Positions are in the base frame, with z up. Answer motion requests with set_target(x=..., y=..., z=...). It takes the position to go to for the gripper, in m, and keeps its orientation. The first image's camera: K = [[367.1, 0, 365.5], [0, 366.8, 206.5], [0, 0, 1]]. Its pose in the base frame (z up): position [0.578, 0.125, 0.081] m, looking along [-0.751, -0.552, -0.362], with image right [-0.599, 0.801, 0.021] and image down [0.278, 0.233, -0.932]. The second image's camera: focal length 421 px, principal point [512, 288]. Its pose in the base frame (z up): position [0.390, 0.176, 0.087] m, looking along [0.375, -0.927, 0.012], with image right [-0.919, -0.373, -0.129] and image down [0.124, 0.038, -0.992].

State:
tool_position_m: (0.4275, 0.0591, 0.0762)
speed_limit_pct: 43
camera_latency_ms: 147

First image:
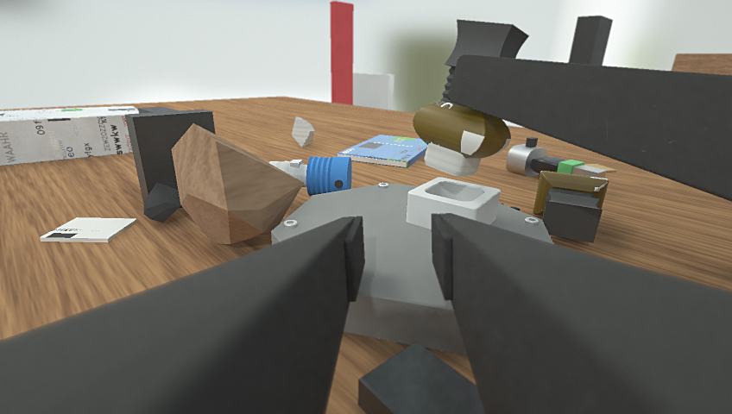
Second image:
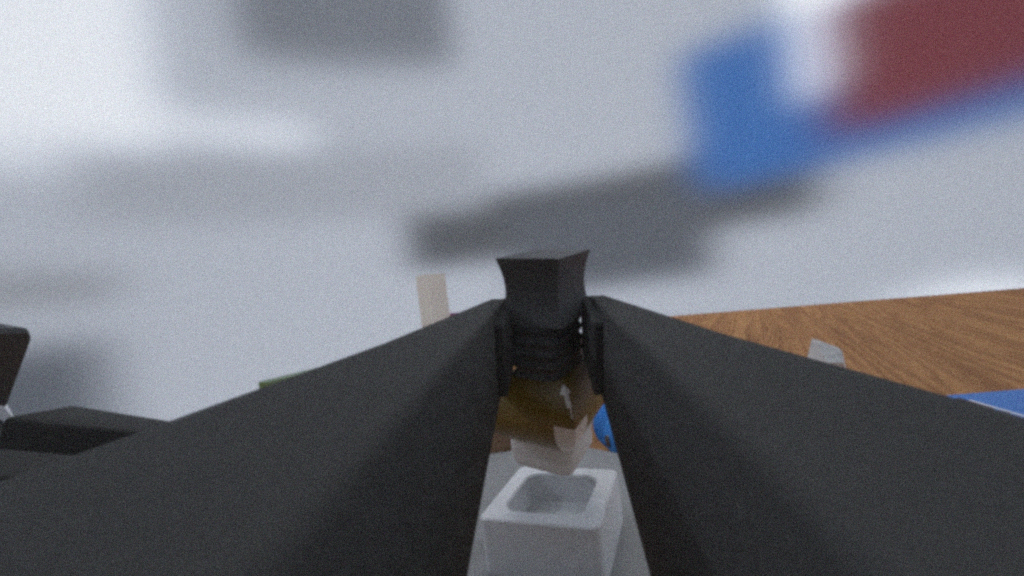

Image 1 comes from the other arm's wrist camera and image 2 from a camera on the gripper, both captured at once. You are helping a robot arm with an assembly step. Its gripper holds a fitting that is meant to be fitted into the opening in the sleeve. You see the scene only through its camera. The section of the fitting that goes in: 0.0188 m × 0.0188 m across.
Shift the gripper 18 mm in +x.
set_target(x=0.4455, y=0.0591, z=0.0762)

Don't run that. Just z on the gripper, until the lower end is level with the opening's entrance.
set_target(x=0.4275, y=0.0591, z=0.0673)
